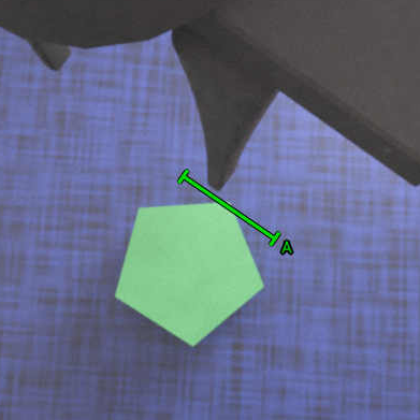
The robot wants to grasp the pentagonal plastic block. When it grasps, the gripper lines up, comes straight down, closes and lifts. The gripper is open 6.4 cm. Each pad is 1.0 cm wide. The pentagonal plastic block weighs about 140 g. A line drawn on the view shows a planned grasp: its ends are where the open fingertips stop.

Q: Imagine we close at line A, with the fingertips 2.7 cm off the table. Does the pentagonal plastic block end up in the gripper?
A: No.
